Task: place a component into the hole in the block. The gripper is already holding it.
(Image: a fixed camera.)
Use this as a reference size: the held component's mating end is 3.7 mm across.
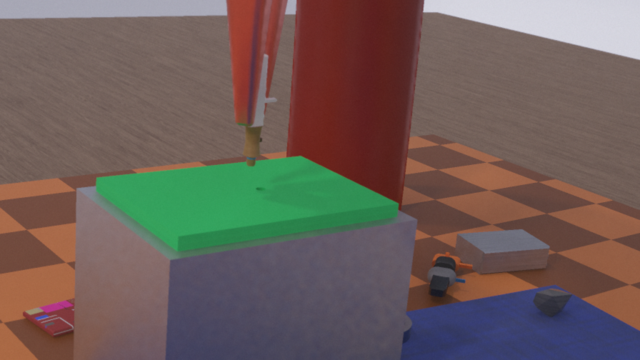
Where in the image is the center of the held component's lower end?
[250, 165]

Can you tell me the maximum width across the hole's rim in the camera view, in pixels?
10 px

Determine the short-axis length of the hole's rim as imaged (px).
3 px

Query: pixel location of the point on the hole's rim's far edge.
[261, 187]

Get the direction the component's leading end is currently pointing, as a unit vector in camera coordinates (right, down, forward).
[-0.09, 0.93, 0.36]

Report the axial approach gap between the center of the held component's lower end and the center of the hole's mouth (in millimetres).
10.7 mm

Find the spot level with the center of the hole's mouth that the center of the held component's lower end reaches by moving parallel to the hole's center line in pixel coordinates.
[249, 190]

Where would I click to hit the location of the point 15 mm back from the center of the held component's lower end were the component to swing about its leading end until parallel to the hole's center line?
[253, 129]

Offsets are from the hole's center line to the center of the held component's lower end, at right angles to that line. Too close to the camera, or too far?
Too close.

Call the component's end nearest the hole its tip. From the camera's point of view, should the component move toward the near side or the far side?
Toward the far side.

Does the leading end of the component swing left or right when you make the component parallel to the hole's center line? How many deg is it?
0°
